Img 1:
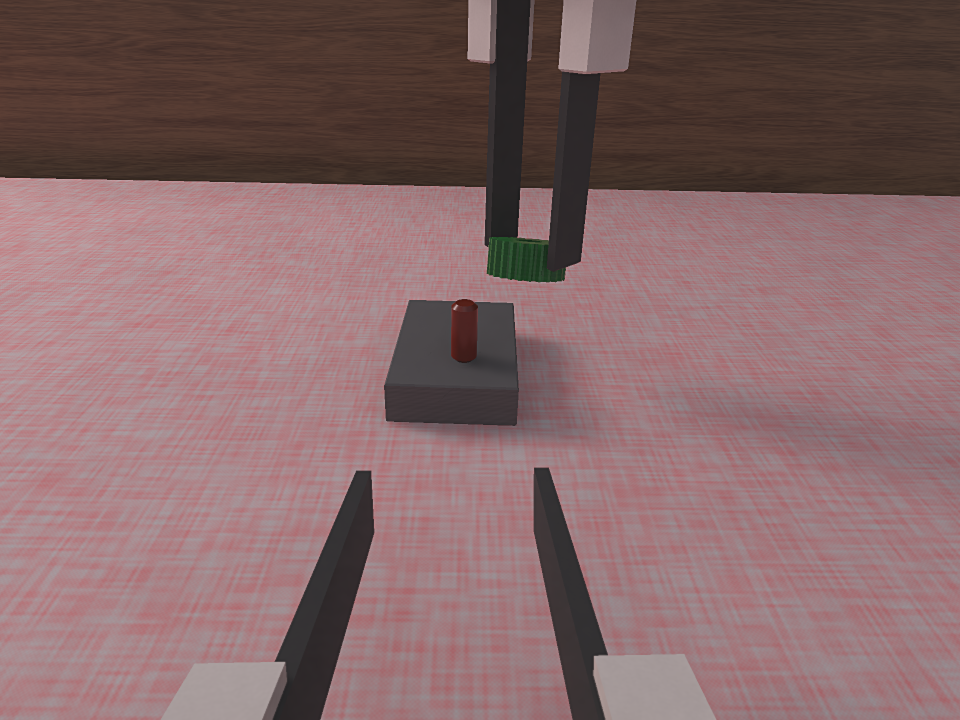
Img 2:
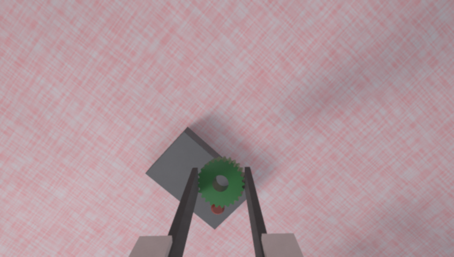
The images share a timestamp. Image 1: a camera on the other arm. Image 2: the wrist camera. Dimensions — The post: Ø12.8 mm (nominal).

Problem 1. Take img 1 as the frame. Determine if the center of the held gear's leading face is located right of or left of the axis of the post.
right

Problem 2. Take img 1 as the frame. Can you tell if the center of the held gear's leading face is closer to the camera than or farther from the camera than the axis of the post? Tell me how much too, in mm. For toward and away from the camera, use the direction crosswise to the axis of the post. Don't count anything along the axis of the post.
farther, 19.7 mm

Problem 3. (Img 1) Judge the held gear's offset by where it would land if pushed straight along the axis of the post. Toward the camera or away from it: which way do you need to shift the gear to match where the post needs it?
Toward

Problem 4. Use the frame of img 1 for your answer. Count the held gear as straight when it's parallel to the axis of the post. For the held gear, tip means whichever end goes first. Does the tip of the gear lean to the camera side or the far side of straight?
It leans to the camera side, by 14°.
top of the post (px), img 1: (464, 302)
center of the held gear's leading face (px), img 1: (525, 276)
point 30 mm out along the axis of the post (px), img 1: (465, 242)
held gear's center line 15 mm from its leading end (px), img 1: (528, 245)
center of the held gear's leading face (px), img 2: (223, 178)
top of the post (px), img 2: (217, 209)
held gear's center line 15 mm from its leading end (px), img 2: (220, 182)
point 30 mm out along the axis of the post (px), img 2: (216, 230)
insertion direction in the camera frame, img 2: [-0.01, -0.22, 0.98]
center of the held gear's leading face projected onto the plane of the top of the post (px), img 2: (223, 175)
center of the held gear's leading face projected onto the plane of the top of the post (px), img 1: (524, 288)

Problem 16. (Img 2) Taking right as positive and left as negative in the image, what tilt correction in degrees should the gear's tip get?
-9°

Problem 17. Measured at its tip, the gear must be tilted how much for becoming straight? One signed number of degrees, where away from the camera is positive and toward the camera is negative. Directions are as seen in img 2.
-11°

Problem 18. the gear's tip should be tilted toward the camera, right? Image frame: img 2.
yes
